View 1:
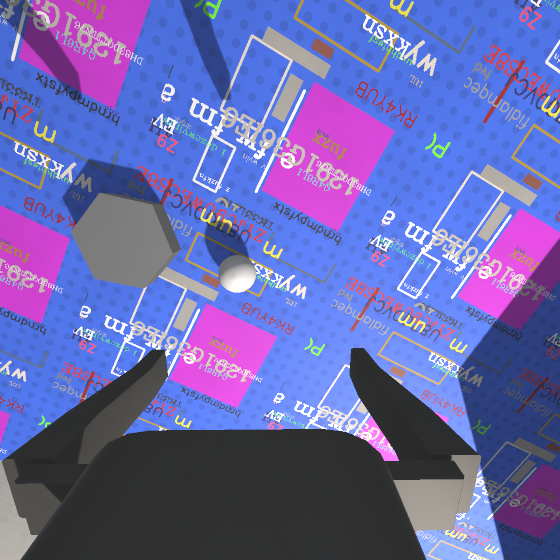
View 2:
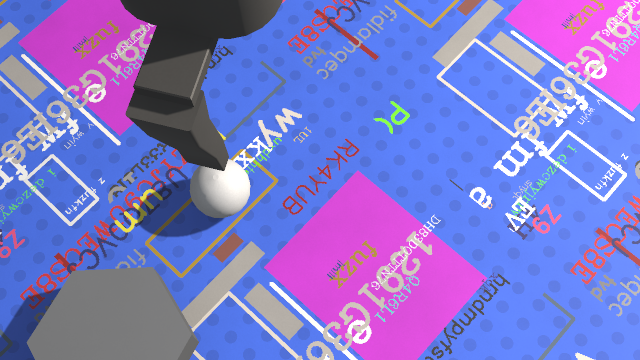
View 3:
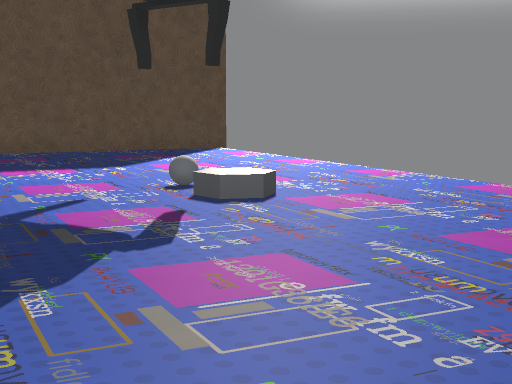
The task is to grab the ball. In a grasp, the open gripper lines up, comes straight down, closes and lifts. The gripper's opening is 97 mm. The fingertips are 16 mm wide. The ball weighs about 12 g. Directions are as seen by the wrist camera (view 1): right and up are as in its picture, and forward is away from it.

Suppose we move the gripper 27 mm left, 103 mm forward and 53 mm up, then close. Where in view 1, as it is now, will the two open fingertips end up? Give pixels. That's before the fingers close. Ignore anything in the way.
(181, 269) and (291, 269)

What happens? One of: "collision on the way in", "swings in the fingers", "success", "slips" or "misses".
success

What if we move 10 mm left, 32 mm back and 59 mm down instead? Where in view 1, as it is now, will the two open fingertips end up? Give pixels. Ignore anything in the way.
(113, 526) and (345, 524)

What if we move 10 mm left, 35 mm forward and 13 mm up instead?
(171, 327) and (321, 326)
